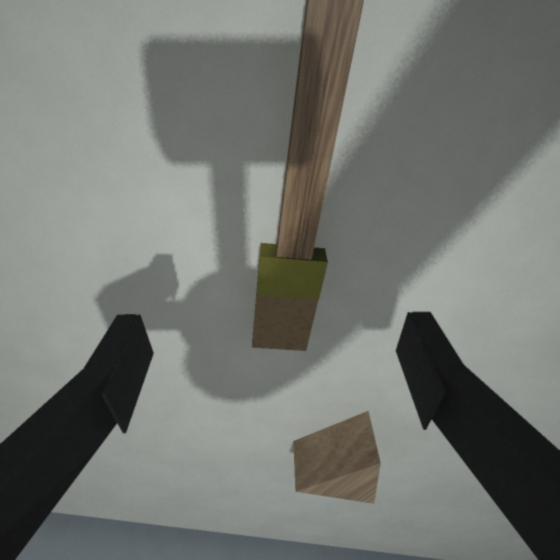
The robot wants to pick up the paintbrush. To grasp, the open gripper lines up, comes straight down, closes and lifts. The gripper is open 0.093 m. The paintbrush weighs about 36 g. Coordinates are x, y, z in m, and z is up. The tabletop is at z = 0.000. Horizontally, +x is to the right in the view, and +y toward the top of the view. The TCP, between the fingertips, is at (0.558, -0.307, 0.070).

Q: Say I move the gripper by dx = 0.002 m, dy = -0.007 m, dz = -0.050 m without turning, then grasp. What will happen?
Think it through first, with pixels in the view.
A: Open fingertips: (184, 267) and (373, 266)
Their height above the table: 0.020 m
Way in: clear.
Between the pads: nothing. They close 0.007 m short of it.
Answer: The fingers miss it, and close on air.
